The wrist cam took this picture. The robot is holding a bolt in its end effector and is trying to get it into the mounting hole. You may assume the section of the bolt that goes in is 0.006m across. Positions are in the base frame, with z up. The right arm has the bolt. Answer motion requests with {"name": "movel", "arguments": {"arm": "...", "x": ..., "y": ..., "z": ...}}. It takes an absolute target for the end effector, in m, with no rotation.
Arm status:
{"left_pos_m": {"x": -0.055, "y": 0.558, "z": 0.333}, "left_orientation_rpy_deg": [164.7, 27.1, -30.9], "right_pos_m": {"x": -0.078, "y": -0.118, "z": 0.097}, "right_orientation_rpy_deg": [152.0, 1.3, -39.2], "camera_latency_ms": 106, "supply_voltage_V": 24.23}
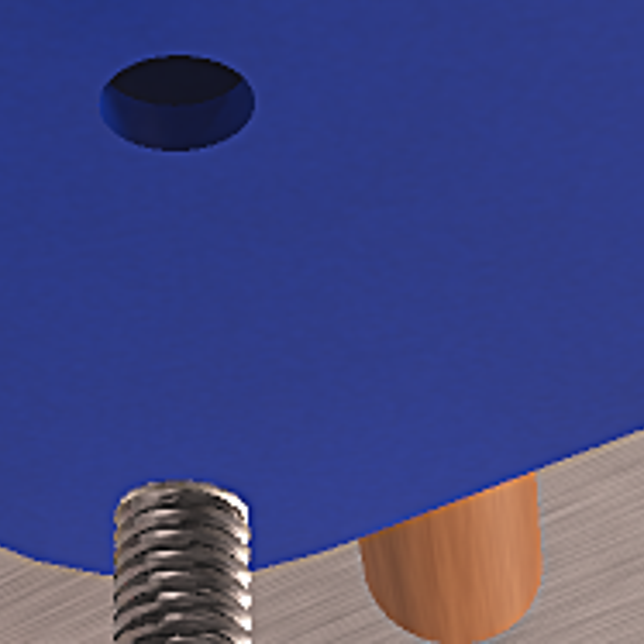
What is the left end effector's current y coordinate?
0.558

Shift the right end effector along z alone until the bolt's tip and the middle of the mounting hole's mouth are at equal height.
{"name": "movel", "arguments": {"arm": "right", "x": -0.078, "y": -0.118, "z": 0.082}}

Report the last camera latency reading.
106 ms
